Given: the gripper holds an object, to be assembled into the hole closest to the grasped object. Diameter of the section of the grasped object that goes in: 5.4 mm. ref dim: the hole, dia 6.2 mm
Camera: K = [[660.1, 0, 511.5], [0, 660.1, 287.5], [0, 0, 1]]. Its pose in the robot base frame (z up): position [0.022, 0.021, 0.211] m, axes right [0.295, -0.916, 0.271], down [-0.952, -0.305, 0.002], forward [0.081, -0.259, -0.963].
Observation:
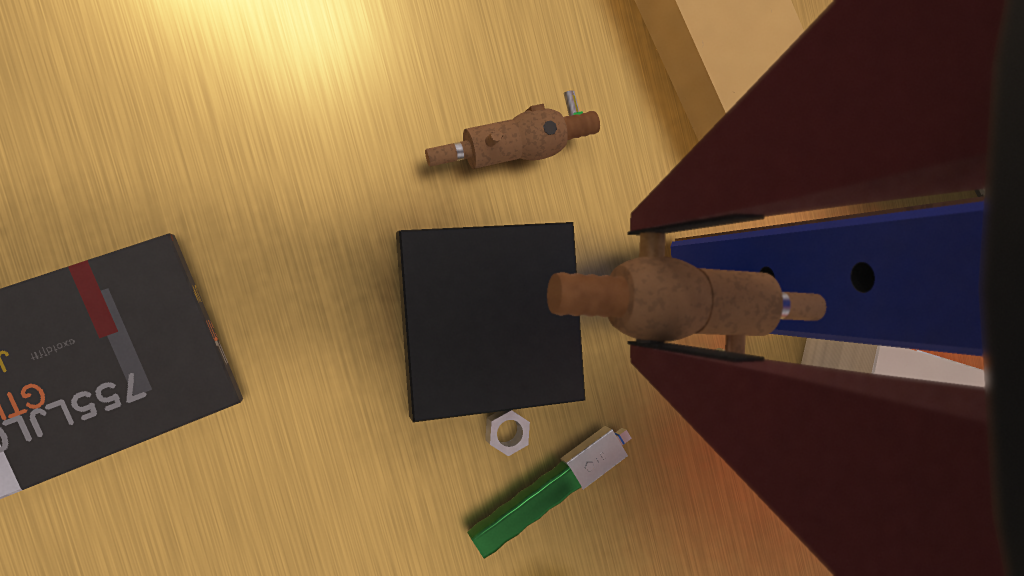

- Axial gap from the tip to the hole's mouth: 1.06 cm
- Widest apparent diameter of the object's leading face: 27 px
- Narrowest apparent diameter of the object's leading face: 20 px
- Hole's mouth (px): [862, 277]
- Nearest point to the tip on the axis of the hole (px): [819, 281]
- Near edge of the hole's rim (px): [874, 275]

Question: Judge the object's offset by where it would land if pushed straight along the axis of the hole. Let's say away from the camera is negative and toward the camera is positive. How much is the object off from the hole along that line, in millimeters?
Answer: -1.7 mm

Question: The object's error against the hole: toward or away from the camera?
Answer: Away

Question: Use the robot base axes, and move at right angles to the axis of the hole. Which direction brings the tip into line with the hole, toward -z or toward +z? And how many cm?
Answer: +z, 0.12 cm

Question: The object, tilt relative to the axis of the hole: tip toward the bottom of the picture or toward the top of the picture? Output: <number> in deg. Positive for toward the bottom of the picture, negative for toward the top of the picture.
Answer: 8

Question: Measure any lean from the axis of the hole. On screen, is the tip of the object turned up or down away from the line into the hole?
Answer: down
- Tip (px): [816, 307]

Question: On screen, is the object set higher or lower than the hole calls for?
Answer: lower

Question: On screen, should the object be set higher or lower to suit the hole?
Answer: higher

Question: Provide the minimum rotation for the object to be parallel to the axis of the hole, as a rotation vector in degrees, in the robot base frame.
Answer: [-2, -1, 8]

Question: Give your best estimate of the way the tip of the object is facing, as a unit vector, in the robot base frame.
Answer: [0.26, -0.97, -0.04]
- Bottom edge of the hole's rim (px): [864, 292]
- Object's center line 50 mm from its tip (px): [589, 295]
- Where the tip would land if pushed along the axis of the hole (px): [859, 302]
